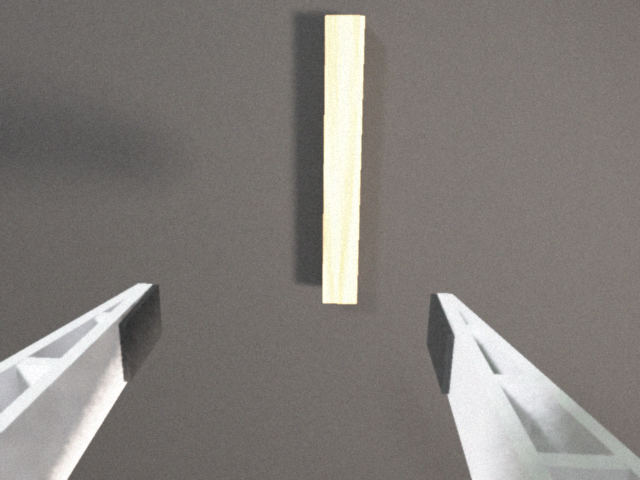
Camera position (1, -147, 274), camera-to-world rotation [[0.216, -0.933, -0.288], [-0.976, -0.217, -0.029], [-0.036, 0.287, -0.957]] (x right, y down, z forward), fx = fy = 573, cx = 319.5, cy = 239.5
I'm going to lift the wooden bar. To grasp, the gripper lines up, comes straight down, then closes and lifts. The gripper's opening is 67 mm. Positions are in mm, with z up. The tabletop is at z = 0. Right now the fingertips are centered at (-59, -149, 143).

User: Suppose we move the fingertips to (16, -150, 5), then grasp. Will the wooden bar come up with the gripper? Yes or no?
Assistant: Yes

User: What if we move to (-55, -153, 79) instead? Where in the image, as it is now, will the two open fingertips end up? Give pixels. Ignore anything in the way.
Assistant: (227, 227) and (415, 233)

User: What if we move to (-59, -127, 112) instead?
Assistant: (119, 253) and (341, 260)

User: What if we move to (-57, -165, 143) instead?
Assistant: (222, 314) and (491, 323)

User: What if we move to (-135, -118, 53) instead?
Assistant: (129, 366) and (281, 372)

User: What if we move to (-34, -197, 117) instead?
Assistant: (363, 229) and (601, 237)

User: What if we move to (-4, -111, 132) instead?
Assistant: (49, 49) and (328, 55)

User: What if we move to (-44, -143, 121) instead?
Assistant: (171, 225) and (411, 232)
